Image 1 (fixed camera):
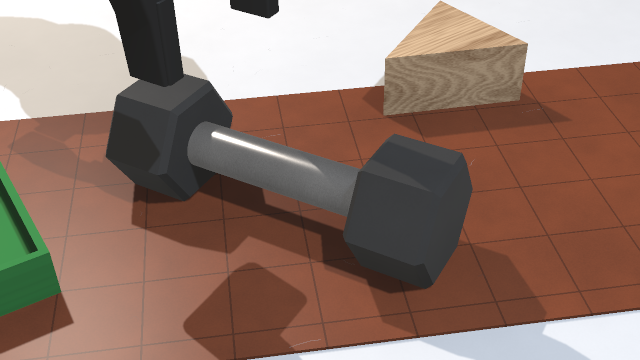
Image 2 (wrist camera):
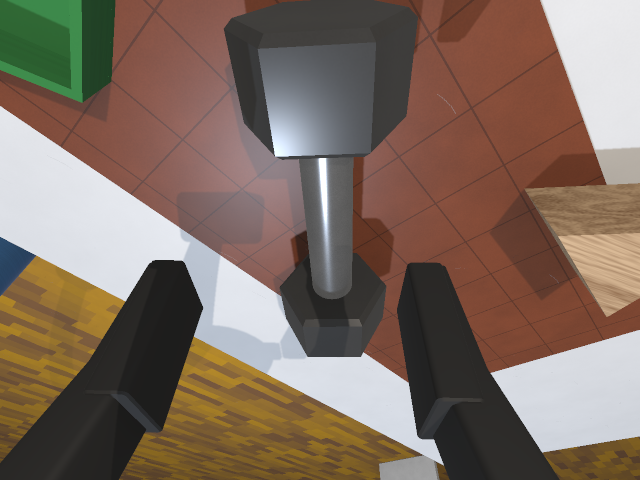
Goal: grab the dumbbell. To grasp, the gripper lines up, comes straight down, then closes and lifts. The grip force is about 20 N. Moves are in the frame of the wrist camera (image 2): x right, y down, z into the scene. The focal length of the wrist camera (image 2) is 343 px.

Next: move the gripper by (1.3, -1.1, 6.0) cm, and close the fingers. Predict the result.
The fingers miss it, and close on air.

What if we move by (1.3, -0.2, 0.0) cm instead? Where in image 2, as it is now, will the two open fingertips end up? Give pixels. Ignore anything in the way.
(237, 279) and (444, 281)

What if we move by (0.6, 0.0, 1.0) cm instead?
(223, 281) and (412, 284)

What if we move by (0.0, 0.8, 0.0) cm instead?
(195, 311) and (401, 314)

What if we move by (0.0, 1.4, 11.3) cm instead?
(259, 283) and (358, 284)

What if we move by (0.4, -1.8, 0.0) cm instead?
(209, 226) and (415, 227)

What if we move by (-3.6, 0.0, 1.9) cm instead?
(114, 278) and (287, 280)

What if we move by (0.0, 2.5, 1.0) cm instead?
(205, 356) and (394, 360)

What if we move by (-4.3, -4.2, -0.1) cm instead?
(53, 149) and (258, 149)
